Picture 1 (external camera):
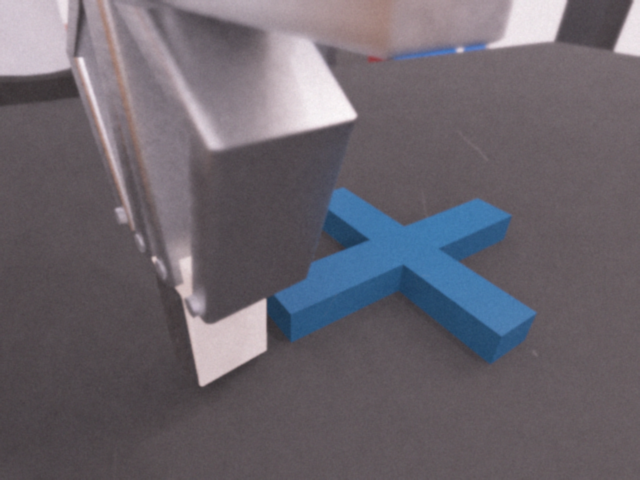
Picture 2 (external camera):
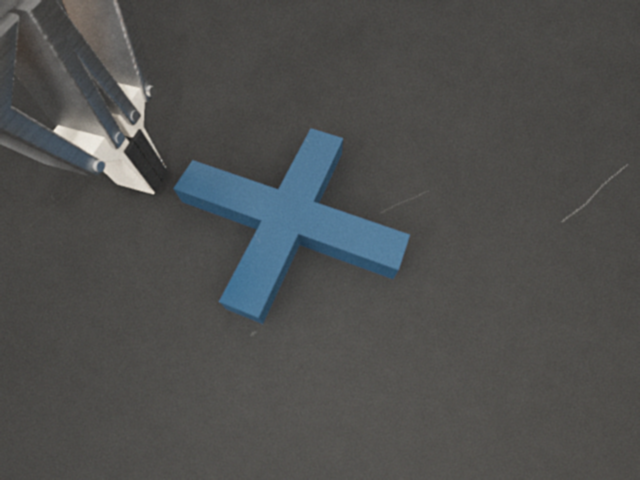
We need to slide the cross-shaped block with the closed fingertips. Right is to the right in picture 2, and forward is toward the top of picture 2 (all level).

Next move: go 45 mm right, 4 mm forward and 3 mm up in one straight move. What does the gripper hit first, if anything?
The cross-shaped block
